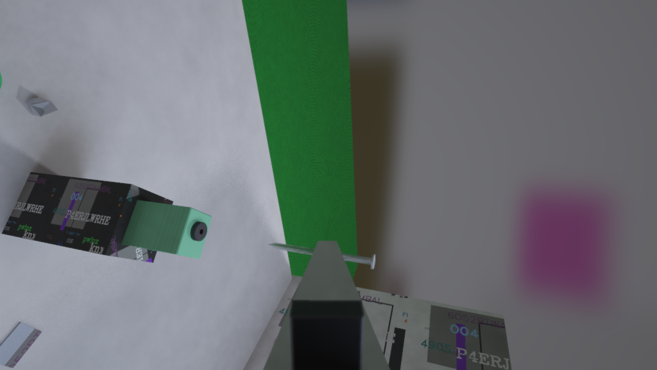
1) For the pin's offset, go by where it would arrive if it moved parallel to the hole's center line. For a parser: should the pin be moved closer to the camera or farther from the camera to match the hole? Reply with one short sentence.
It should be moved farther from the camera.
